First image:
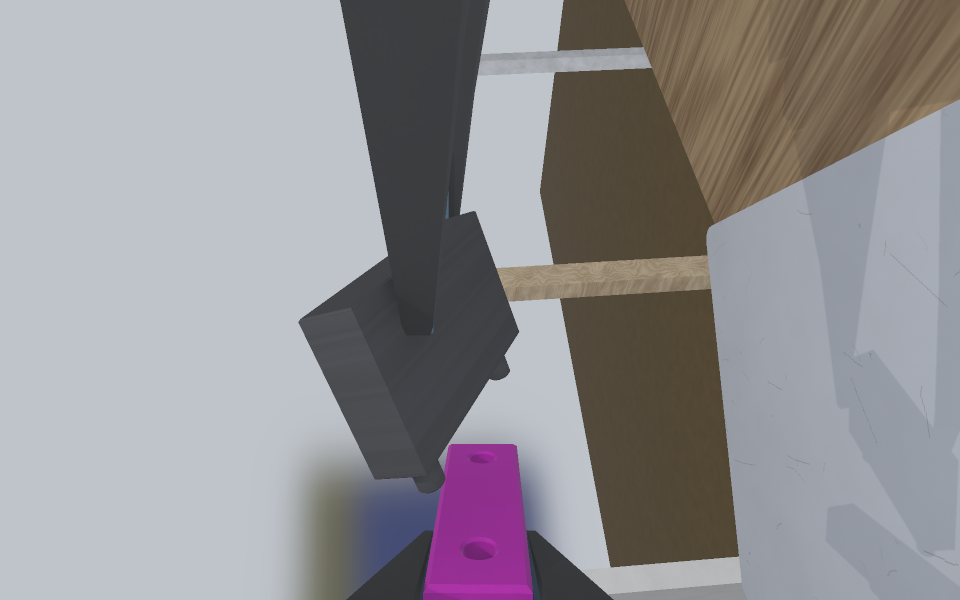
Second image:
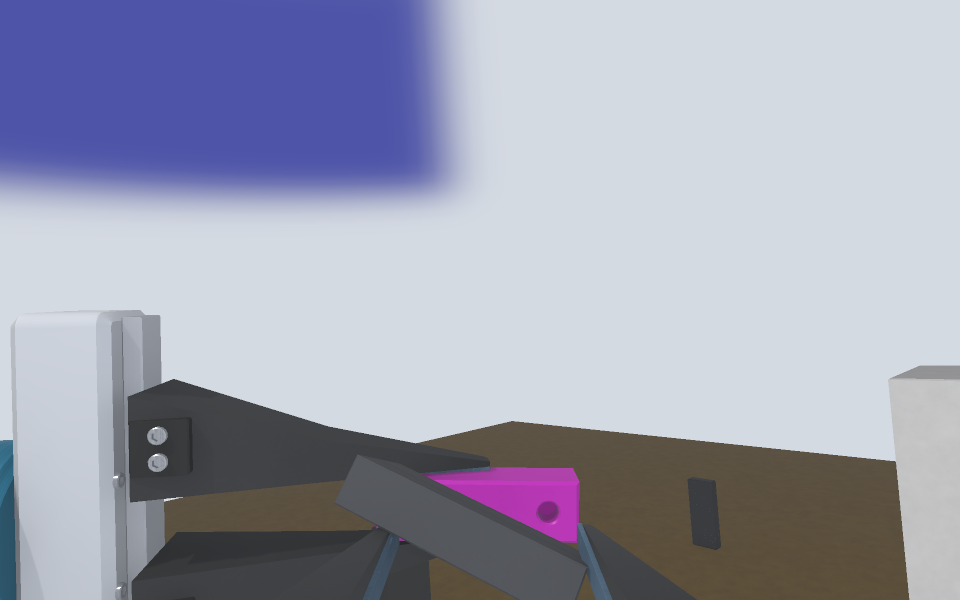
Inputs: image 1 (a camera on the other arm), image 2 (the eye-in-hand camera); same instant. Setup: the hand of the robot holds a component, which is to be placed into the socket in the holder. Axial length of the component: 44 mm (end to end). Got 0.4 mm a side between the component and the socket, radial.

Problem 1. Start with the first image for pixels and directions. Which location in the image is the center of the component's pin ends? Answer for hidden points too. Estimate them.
(470, 423)

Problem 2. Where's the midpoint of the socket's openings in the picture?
(481, 495)

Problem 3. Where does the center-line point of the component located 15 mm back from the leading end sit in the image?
(449, 370)

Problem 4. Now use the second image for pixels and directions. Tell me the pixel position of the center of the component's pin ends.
(484, 526)

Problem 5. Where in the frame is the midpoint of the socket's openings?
(481, 512)

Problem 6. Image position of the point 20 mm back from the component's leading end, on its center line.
(473, 529)

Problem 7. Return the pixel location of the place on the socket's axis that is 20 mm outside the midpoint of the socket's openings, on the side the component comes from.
(480, 537)

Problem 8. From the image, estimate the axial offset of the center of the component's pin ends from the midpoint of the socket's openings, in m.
0.0182

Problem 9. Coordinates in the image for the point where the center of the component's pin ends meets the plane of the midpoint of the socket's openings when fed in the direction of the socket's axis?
(485, 505)

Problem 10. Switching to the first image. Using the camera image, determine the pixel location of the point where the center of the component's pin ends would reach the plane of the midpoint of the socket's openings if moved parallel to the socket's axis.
(471, 493)

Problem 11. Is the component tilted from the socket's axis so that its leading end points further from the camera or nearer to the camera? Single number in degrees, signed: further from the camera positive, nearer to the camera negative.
9

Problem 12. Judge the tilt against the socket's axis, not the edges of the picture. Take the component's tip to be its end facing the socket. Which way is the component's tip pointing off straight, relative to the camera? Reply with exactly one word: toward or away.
away

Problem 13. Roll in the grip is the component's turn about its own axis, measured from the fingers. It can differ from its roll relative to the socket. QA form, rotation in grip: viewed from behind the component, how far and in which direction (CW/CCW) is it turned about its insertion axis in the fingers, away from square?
24° CW

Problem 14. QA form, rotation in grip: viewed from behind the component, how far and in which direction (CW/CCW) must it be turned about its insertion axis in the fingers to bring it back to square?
24° CCW

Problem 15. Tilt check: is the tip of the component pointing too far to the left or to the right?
right

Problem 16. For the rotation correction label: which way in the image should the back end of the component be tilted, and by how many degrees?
Right, 20°

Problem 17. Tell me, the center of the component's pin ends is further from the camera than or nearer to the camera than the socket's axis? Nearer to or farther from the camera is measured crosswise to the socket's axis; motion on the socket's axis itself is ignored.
further

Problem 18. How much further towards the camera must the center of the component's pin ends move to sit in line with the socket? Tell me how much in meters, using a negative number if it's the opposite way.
0.0013

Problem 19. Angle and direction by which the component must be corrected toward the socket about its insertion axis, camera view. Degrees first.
22° counterclockwise

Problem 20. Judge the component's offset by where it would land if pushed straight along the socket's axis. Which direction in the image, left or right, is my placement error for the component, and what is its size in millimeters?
Left, 2.4 mm

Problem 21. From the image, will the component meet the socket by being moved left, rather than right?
No

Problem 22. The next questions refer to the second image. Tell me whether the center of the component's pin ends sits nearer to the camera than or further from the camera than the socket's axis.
nearer
